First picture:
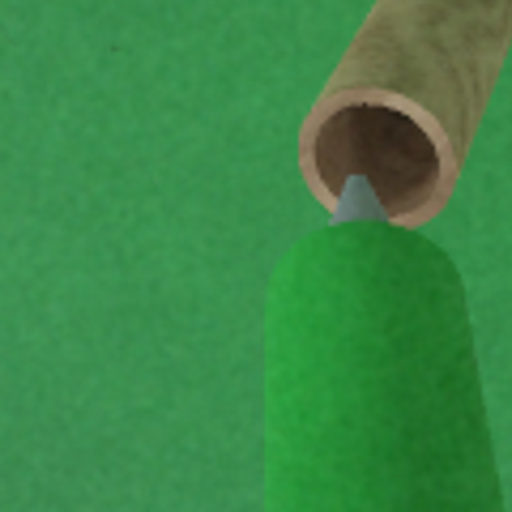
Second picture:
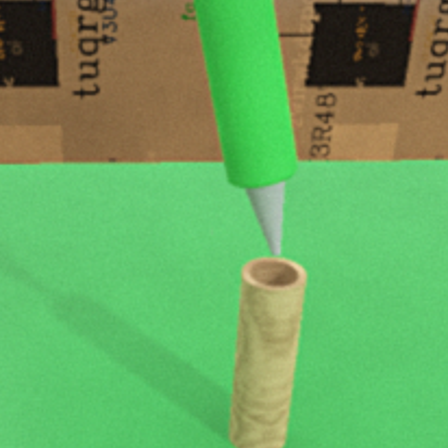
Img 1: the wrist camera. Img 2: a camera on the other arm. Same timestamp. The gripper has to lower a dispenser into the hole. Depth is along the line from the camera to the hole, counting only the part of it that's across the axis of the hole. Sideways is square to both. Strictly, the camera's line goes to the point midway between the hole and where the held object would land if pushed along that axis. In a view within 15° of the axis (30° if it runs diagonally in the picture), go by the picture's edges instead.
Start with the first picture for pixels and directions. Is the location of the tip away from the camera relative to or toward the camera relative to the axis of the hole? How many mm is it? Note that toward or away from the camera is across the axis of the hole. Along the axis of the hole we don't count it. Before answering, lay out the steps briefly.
The first picture: tip at [357, 183], hole at [376, 161]
The second picture: tip at [276, 254], hole at [274, 273]
Let g be the gap along the axis, d the offset away from the first picture's camera, and s the offset to the right in the first picture
s ≈ -0.7 mm
In the first picture it looks 2.9 mm out along the axis: 0.53 g + 0.85 d = 2.9
In the second picture it looks 5.1 mm out along the axis: 0.86 g + 0.34 d + 0.38 s = 5.1
Solving: g = 6.5 mm, d = -0.6 mm
So: toward, 0.6 mm

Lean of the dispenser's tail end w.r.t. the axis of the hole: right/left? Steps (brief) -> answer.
Tip at [357, 183]
30 mm back along its center line: [369, 355]
If it were straight, that would be at [275, 350]
The difference has a component of 87.2 px right
At about 11.76 px/mm, that's 87.2 / 11.76 = 7.4 mm
Its tail end leans asin(7.4 / 30) = 14° that way, so its tip points left
So: right
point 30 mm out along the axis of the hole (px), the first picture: [300, 318]
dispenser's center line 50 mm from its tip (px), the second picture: [243, 63]
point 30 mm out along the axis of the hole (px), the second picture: [284, 170]
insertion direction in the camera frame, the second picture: [-0.04, 0.82, 0.57]
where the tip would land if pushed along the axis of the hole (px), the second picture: [273, 275]
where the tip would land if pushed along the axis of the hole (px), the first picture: [372, 153]
